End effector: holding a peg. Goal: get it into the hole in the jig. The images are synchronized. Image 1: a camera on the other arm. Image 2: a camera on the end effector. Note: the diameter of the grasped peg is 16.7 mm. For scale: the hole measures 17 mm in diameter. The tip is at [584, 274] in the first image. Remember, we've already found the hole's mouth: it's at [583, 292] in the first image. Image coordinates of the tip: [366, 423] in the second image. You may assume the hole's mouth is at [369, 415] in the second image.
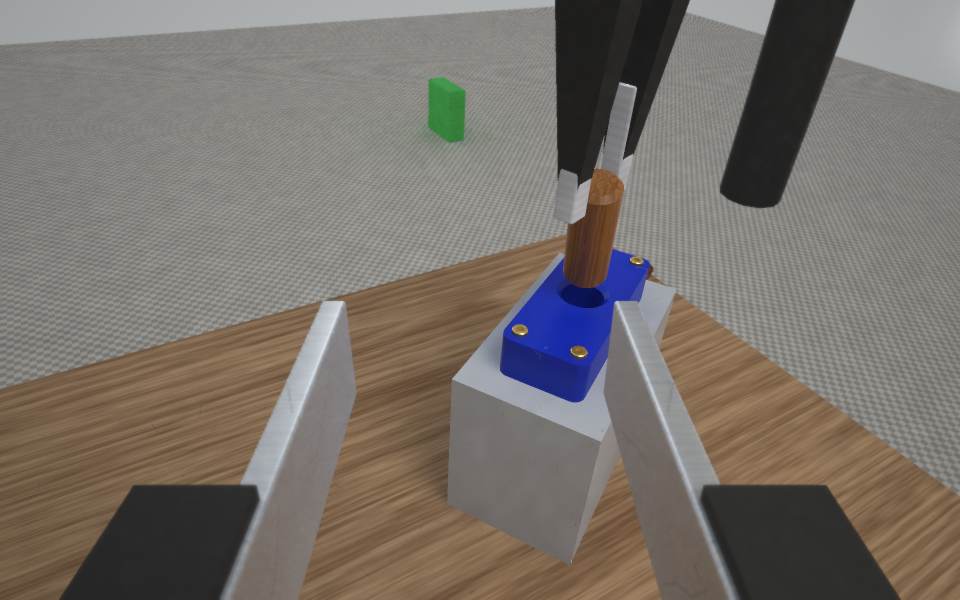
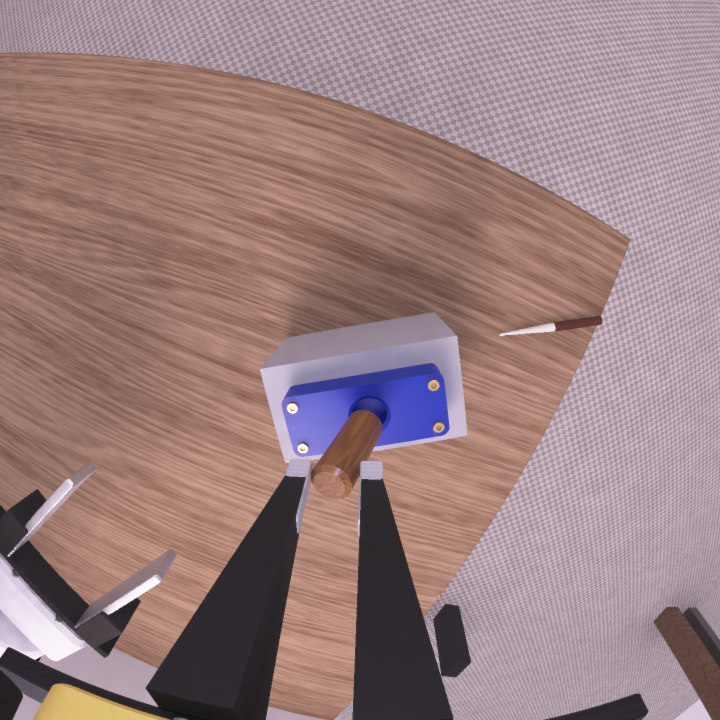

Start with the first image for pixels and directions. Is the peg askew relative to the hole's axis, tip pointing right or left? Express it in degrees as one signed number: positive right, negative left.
1

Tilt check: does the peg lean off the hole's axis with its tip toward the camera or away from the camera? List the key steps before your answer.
If it were straight, the peg would be seen about 57° from end-on
It's seen about 39° from end-on
Its back end leans 57 - 39 = 18° toward the camera, so its tip points away from the camera
=> Away

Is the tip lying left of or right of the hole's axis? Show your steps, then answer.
Tip at [584, 274], hole at [583, 292]
Gap along the axis ≈ 9.3 mm
Pushed straight in, it lands at [581, 293]
Its miss has a component of 1.6 px left
Scale that way ≈ 2.6 px/mm
Offset = 1.6 / 2.6 = 0.6 mm
=> Left

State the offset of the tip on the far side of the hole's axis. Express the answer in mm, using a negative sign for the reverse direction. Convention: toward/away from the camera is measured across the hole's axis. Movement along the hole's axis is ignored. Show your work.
The first image: tip at [584, 274], hole at [583, 292]
The second image: tip at [366, 423], hole at [369, 415]
Let g be the gap along the axis, d the offset away from the first image's camera, and s the offset to the right in the first image
s ≈ -0.6 mm
In the first image it looks 6.9 mm out along the axis: 0.83 g + 0.56 d = 6.9
In the second image it looks -1.5 mm across the axis (right is positive): 0.91 d + 0.41 s = -1.5
Solving: g = 9.2 mm, d = -1.4 mm
=> -1.4
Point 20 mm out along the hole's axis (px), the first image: [591, 248]
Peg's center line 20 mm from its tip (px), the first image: [590, 238]
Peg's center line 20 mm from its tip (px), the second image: [352, 447]
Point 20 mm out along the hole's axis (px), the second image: [369, 434]
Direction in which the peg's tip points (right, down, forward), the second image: [0.31, -0.36, 0.88]
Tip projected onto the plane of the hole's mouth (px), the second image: [366, 415]

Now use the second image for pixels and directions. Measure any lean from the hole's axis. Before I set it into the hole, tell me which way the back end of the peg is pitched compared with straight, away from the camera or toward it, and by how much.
Away from the camera by 7°

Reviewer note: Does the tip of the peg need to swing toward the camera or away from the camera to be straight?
The tip needs to swing 7° away from the camera.
